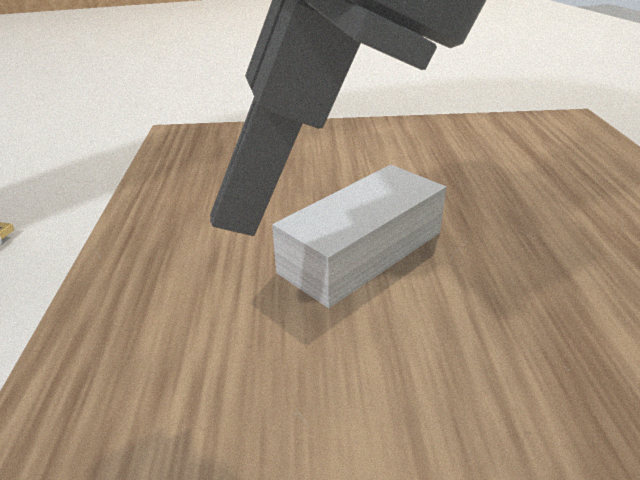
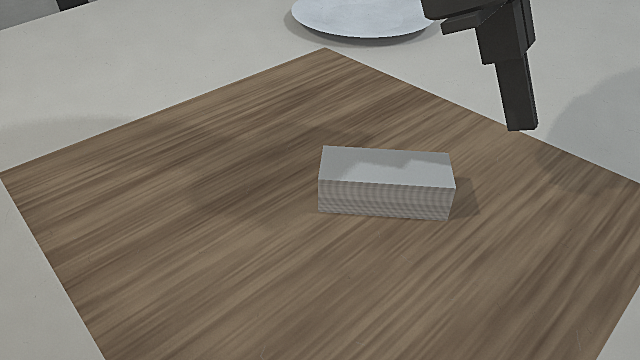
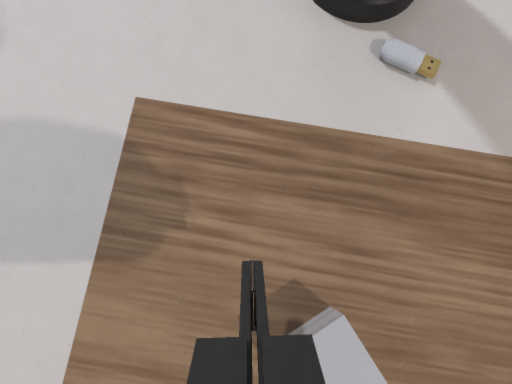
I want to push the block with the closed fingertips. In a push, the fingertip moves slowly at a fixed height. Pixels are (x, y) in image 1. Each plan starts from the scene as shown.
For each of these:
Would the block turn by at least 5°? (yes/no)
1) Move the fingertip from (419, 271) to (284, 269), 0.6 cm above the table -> yes
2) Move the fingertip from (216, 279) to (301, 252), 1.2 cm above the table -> no
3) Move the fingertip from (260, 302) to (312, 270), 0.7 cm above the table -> no
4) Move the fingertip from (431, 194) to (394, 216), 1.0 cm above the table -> no
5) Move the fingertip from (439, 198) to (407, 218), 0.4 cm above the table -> no
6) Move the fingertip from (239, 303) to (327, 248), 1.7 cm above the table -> no
